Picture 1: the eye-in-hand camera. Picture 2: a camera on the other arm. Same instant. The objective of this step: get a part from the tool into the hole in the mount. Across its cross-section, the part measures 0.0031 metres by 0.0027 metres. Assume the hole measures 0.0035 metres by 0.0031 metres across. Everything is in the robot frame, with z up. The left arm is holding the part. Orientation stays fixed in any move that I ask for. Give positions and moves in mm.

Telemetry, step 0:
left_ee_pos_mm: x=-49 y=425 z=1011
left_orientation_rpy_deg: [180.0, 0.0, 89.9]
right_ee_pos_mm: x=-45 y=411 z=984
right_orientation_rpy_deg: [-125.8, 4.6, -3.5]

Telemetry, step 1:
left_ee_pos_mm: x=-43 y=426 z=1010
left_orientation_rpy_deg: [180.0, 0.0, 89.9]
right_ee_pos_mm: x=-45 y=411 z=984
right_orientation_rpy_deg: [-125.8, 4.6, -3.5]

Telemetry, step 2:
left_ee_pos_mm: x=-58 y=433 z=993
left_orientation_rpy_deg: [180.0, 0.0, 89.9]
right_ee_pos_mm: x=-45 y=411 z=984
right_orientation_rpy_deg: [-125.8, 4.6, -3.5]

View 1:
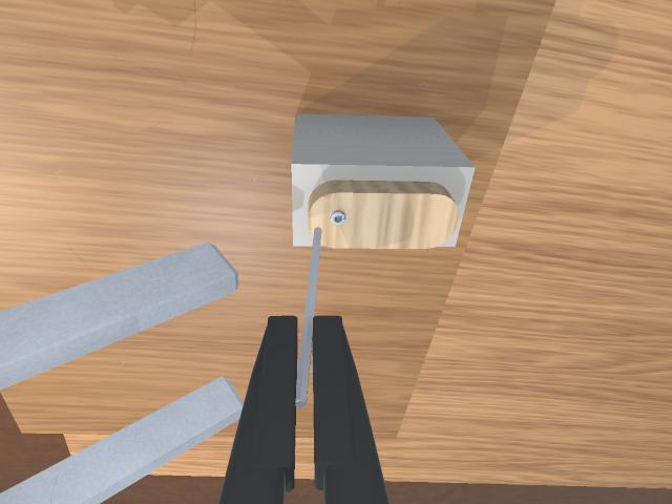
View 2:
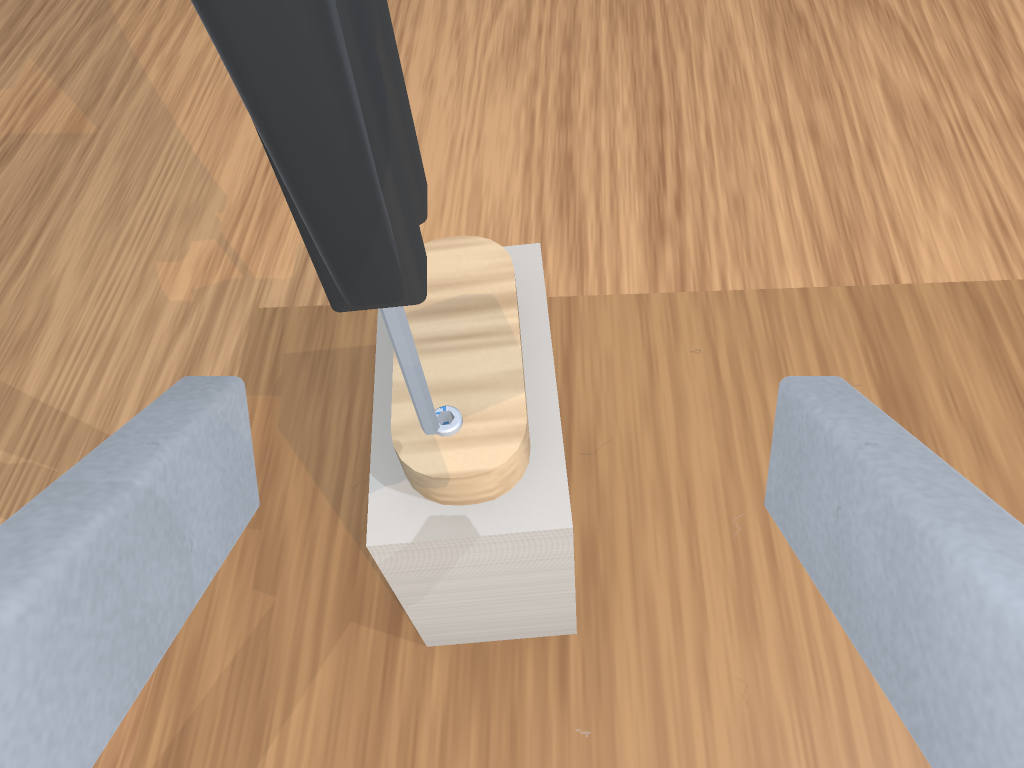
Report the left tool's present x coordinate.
-58

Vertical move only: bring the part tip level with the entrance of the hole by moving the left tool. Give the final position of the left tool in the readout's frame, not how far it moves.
x=-58 y=433 z=983

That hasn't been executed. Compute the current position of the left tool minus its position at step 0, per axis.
x=-9 y=8 z=-18
